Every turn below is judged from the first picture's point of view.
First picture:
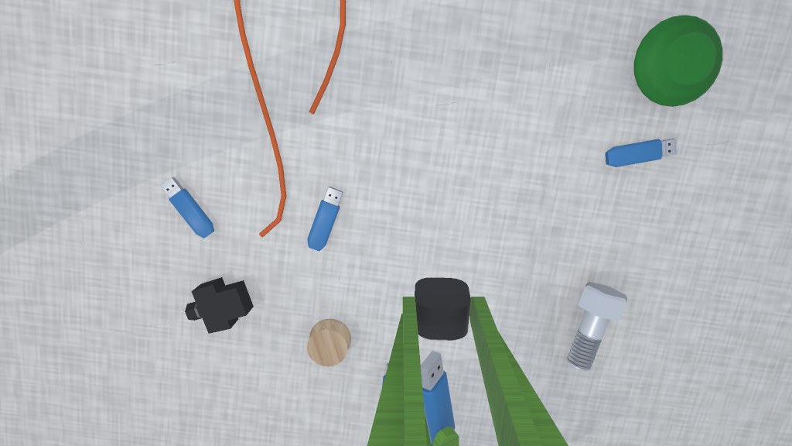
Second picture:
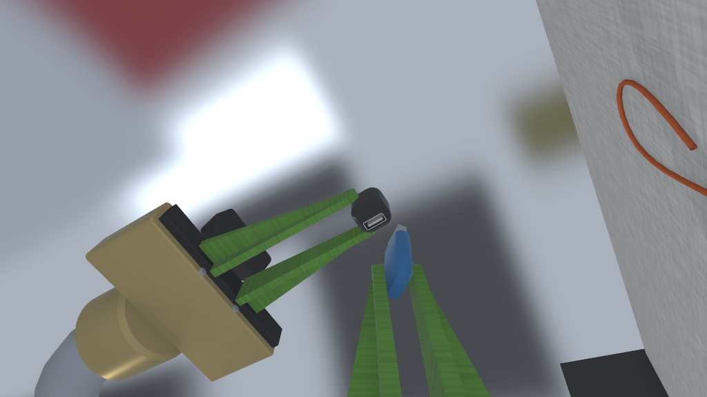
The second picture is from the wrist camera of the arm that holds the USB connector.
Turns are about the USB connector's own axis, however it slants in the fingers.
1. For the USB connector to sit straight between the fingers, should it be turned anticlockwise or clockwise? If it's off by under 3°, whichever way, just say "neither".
clockwise
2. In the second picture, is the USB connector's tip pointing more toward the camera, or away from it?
away
